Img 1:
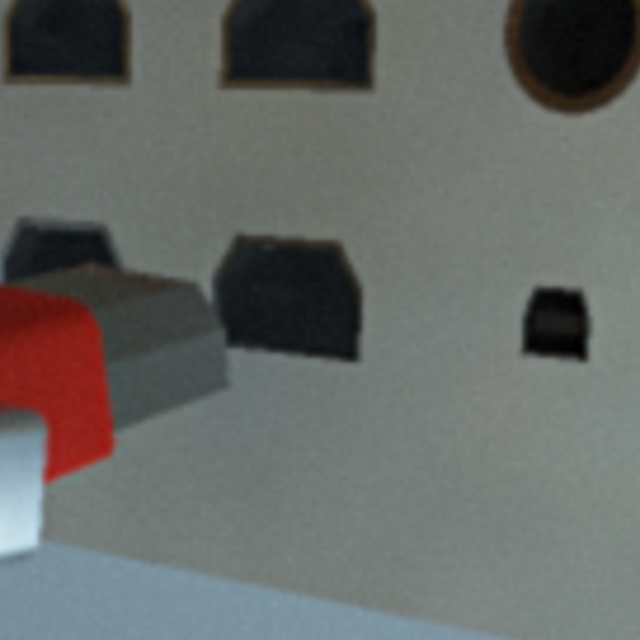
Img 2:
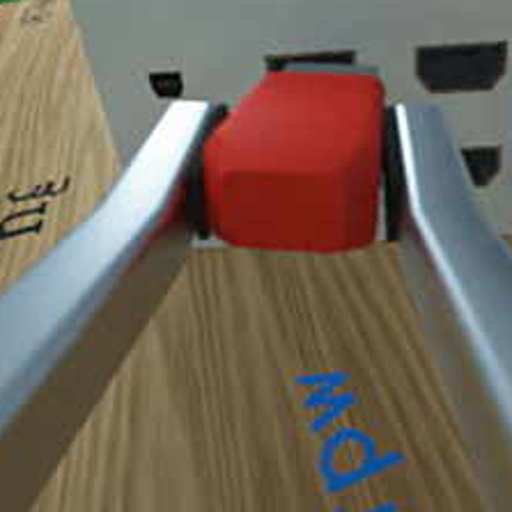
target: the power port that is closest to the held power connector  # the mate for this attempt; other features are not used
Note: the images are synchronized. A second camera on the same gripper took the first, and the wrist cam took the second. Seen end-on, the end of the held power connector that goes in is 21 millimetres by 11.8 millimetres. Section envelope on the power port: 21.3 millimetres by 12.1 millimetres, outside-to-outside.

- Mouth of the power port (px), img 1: (285, 296)
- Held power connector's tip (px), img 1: (151, 323)
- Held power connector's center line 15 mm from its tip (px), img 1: (37, 356)
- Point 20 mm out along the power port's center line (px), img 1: (148, 287)
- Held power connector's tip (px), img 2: (333, 88)
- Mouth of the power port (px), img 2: (312, 77)
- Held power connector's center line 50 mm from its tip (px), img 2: (293, 183)
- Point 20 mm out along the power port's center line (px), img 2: (305, 119)
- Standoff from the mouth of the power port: 14 mm
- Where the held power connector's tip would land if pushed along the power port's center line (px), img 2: (335, 61)
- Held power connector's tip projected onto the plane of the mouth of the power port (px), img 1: (243, 325)
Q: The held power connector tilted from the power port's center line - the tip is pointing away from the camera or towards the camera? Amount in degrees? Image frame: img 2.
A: Away, 13 deg
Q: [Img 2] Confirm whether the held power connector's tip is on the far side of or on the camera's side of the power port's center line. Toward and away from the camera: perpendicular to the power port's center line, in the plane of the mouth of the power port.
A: Camera's side
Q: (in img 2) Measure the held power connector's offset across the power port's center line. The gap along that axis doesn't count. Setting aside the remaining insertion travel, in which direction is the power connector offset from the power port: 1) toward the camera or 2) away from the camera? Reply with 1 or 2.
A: 1
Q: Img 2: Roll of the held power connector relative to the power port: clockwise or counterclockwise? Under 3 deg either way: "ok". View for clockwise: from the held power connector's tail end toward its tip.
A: Clockwise
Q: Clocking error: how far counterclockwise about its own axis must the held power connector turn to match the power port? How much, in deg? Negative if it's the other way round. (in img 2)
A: 4
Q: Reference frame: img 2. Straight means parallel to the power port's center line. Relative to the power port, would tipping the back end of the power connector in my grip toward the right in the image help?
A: Yes
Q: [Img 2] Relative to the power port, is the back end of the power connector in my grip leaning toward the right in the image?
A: No
